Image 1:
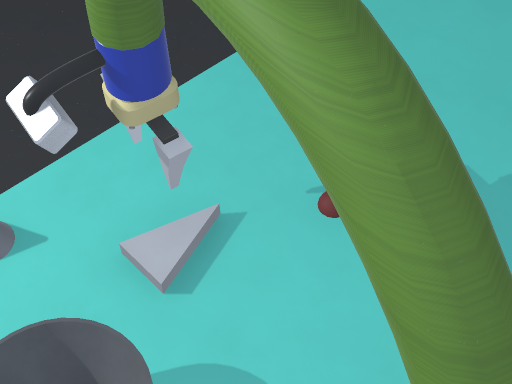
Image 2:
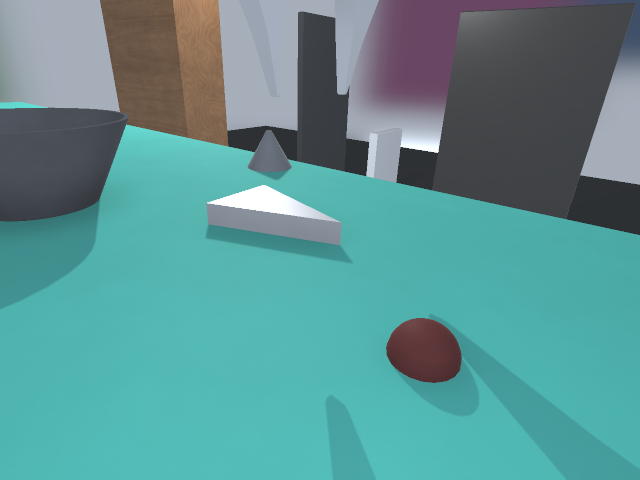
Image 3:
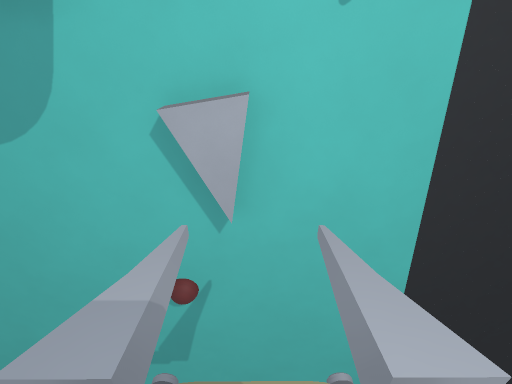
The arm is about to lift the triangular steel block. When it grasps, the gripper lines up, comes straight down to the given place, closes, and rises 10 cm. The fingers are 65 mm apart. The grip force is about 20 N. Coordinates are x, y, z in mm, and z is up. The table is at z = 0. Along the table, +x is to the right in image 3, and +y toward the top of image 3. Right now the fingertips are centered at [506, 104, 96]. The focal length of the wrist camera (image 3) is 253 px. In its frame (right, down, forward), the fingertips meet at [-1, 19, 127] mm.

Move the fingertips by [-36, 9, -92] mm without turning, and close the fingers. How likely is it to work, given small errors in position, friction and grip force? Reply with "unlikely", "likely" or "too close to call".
likely

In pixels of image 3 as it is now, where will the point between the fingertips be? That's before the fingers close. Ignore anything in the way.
[209, 152]

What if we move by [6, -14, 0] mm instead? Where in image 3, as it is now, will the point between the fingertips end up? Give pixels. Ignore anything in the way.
[264, 252]

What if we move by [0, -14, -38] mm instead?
[253, 211]

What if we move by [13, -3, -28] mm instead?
[274, 206]

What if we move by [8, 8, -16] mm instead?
[268, 200]

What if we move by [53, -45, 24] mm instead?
[358, 331]

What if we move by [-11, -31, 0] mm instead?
[233, 274]

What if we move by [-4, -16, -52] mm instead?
[248, 204]

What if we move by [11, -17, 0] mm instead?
[274, 255]
